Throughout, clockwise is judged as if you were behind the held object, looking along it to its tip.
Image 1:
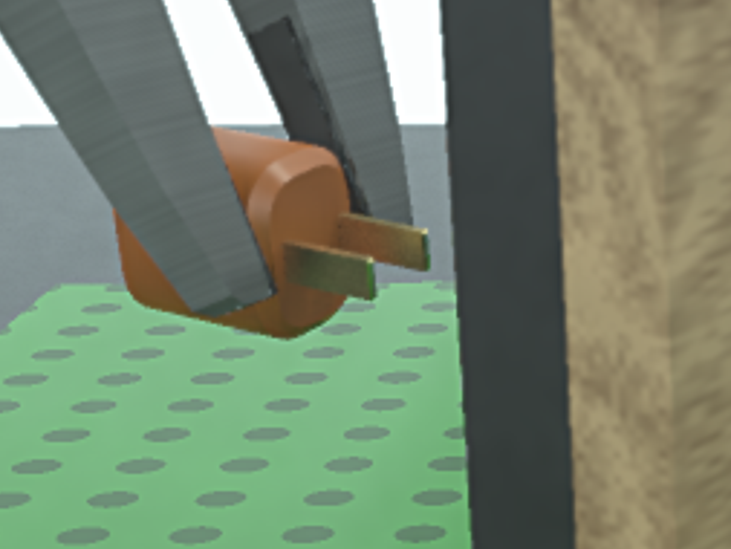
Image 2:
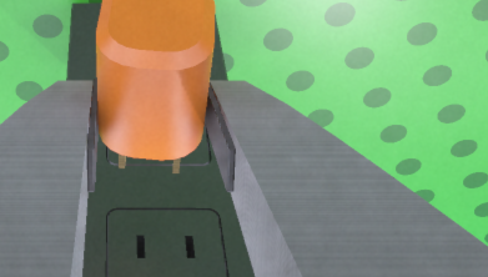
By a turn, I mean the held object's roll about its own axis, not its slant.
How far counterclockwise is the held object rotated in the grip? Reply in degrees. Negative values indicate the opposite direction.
-7

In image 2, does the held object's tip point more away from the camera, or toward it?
away

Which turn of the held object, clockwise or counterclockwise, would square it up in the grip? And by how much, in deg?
7° counterclockwise
